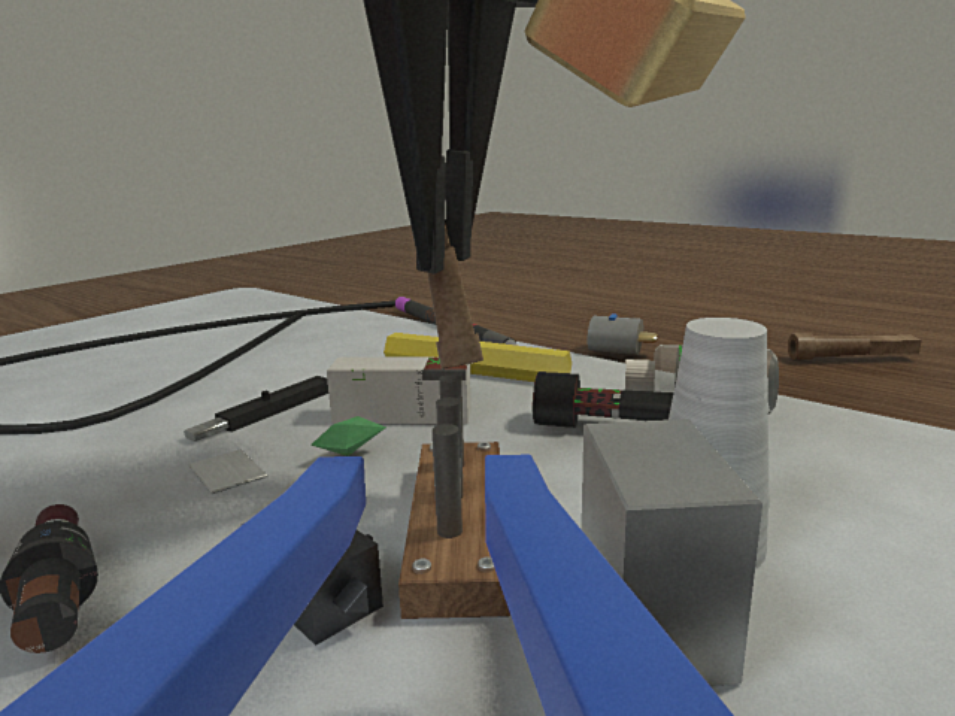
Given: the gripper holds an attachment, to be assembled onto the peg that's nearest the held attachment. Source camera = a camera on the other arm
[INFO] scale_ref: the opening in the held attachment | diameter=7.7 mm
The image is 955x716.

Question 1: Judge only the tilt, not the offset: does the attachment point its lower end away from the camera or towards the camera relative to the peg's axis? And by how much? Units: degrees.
Towards, 19°
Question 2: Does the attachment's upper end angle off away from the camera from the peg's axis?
Yes
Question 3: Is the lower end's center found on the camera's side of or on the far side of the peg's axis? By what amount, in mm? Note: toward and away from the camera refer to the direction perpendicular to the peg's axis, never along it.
Camera's side, 0.3 mm
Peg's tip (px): (450, 378)
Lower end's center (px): (462, 365)
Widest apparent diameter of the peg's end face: 22 px
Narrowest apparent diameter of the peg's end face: 8 px
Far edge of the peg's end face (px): (450, 374)
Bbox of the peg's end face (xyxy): [439, 374, 461, 382]
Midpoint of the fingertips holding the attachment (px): (444, 263)
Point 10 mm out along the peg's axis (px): (449, 348)
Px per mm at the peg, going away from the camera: 1.1
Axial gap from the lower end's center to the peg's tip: 4.5 mm
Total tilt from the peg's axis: 21°
